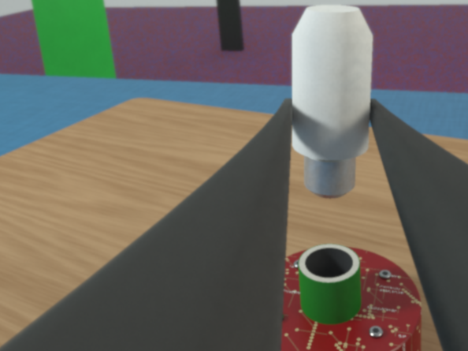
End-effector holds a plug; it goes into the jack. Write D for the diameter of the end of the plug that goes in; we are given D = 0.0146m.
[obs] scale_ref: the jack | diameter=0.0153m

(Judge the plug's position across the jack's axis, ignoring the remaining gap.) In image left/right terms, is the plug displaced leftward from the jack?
No
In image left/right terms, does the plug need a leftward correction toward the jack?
Yes
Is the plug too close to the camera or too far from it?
Too close
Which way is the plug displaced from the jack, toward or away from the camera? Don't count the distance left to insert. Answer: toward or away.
toward
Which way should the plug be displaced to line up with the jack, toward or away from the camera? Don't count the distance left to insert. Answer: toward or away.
away
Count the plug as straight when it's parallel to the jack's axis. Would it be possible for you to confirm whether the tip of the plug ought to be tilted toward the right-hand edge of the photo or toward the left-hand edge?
It ought to be tilted toward the right-hand edge.
